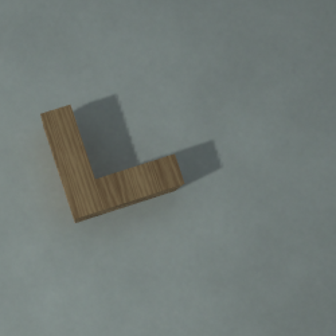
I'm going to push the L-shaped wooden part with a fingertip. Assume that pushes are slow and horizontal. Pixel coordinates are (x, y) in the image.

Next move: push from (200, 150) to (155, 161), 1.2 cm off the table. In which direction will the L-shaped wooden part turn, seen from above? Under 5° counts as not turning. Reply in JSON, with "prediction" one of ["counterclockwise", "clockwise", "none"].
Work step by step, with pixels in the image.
In the image, it goes mostly left.
The center of mass is at (100, 174).
The push's line passes through the center of mass.
Pushing left, through the center of mass, slides it with almost no turn.
Answer: {"prediction": "none"}
